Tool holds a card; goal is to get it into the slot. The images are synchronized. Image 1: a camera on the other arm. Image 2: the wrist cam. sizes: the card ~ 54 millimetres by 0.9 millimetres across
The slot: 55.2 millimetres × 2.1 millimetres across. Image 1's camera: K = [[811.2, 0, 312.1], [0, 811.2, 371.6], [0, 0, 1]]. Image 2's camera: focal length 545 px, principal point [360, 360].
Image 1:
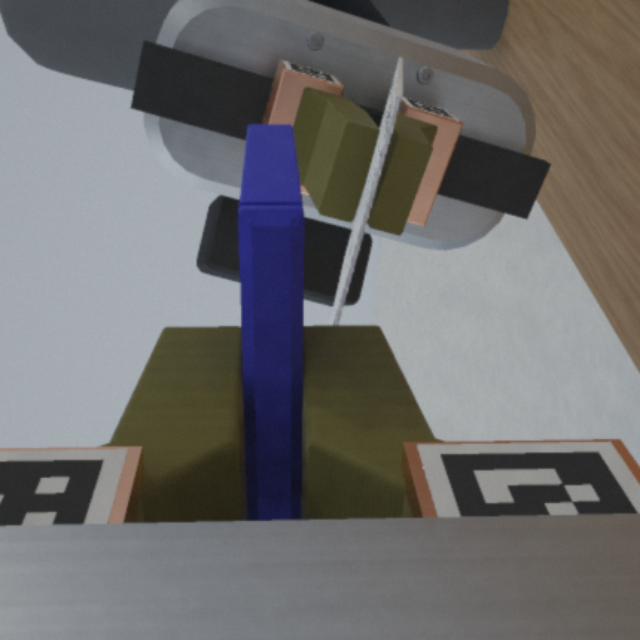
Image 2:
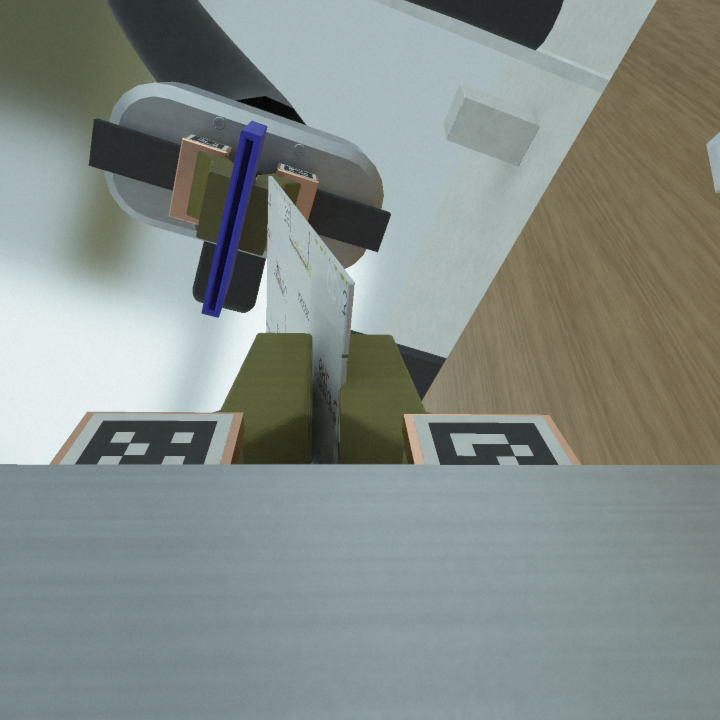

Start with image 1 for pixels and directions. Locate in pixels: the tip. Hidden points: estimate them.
[354, 257]
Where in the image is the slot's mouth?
[272, 330]
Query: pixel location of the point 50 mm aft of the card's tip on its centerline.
[366, 192]
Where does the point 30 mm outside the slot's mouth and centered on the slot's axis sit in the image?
[271, 259]
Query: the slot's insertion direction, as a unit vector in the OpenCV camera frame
[0.05, 0.47, -0.88]
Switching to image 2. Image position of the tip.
[268, 275]
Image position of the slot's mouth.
[229, 231]
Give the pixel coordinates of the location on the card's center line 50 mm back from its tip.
[296, 352]
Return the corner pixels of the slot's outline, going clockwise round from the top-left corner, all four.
[246, 139], [253, 142], [214, 310], [208, 309]
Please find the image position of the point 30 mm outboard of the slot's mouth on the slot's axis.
[217, 259]
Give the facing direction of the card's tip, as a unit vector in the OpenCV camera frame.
[-0.26, -0.45, 0.86]
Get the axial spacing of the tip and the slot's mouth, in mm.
22.0 mm
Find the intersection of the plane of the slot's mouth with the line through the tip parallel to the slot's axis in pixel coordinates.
[271, 253]
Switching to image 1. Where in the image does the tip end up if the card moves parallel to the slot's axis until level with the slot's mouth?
[368, 309]
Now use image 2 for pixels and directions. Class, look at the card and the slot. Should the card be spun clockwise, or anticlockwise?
clockwise
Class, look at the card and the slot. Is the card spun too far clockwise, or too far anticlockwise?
anticlockwise
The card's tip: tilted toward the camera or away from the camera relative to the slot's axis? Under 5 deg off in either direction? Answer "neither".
neither
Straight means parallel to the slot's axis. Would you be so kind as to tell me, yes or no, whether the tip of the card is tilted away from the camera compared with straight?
Yes
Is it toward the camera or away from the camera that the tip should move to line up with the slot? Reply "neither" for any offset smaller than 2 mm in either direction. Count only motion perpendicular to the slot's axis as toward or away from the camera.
toward
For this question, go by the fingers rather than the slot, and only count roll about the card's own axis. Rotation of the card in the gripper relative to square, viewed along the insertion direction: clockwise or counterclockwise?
Clockwise
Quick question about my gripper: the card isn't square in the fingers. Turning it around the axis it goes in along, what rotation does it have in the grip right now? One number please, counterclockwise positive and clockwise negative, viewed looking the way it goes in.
-3.0°
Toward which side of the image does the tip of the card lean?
Left
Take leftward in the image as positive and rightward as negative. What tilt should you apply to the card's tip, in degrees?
-8.6°
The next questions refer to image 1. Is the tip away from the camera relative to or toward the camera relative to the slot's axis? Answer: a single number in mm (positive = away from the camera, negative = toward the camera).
-1.1
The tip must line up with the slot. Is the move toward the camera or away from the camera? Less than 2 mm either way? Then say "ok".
ok
